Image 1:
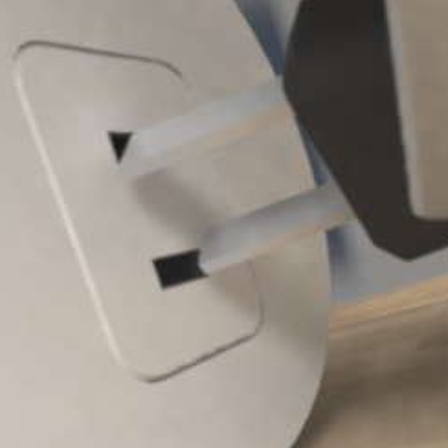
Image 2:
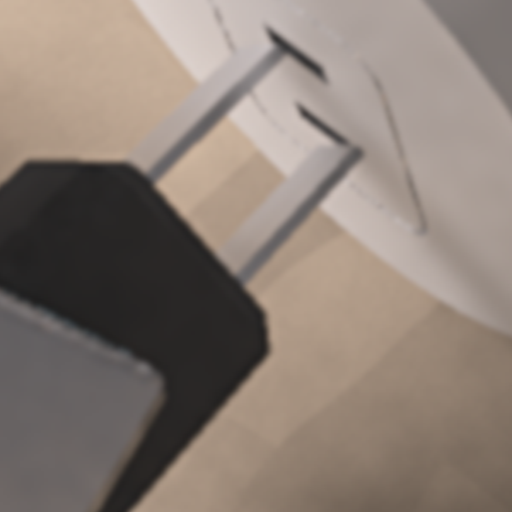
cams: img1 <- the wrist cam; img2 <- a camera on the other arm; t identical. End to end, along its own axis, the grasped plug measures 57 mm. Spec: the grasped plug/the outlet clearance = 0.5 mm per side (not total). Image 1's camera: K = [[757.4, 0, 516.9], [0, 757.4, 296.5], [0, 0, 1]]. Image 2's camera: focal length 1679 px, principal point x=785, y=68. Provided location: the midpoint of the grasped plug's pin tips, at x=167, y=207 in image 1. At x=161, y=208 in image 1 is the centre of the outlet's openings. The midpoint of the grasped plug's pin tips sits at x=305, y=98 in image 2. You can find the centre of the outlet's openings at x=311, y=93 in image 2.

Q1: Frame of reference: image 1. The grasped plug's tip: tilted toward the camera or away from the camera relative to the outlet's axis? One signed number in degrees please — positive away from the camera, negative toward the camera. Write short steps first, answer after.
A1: Tip at x=167, y=207
20 mm back along its center line: x=347, y=138
If it were straight, that would be at x=342, y=154
The difference has a component of 12.6 px away from the camera
At about 3.96 px/mm, that's 12.6 / 3.96 = 3.2 mm
Its rear end leans asin(3.2 / 20) = 9° that way, so its tip points toward the camera
Answer: -9
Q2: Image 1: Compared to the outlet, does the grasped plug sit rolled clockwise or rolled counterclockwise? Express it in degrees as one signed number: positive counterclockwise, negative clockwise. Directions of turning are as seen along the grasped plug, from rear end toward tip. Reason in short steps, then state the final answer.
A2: Across its tip, its midline runs from x=122, y=151 to x=208, y=256
Matched to the outlet, that would run from x=139, y=141 to x=195, y=272
So it's rolled about 35° counterclockwise
Answer: 35
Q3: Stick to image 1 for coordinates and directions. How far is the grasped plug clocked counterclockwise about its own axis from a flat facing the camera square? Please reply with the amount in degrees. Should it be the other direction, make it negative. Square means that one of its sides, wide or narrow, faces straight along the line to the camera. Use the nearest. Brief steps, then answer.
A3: Across its tip, its midline runs from x=122, y=151 to x=208, y=256
Square to the camera, that would run from x=134, y=141 to x=199, y=270
So it's rolled about 27° counterclockwise
Answer: 27
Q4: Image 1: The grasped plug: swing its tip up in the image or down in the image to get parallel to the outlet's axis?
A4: up
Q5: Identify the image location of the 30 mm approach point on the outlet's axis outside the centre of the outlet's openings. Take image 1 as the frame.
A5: x=430, y=126
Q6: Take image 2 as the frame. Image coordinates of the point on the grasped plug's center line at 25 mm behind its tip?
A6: x=117, y=291
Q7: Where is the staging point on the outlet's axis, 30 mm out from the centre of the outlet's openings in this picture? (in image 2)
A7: x=53, y=314
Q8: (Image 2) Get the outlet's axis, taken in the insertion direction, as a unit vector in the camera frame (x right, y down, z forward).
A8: [0.62, -0.64, 0.46]
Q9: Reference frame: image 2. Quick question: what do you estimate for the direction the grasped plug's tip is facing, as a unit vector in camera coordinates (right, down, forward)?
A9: [0.49, -0.66, 0.57]
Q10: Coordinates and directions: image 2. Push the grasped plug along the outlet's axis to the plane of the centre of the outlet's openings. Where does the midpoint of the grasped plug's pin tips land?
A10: x=311, y=93
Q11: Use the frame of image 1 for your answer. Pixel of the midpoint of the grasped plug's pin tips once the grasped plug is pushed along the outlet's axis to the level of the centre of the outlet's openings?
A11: x=161, y=209
